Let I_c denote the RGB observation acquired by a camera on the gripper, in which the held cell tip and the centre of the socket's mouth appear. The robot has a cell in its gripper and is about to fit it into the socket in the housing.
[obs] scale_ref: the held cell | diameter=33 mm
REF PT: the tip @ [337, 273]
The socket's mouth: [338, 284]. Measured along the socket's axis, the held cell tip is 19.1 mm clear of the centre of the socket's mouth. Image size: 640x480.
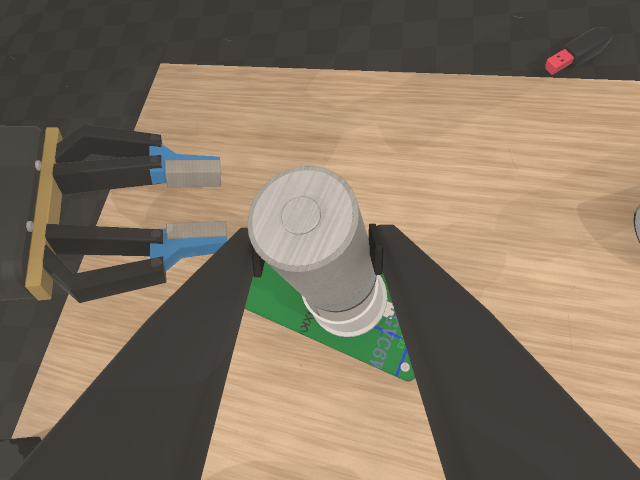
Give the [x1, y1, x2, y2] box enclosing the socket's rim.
[303, 250, 375, 321]

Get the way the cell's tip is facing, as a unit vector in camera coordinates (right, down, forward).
[0.20, 0.34, 0.92]

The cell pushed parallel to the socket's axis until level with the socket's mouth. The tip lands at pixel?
[344, 284]

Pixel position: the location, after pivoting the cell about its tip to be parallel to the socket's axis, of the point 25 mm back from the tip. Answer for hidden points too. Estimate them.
[324, 254]

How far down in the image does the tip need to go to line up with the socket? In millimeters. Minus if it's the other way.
0.1

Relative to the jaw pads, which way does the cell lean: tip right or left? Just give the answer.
Right

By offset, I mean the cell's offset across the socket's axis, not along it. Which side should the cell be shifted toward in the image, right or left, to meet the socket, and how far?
Left, 2.7 mm

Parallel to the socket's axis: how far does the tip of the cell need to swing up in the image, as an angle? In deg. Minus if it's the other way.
0.0

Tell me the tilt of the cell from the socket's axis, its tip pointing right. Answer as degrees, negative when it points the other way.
-0.5
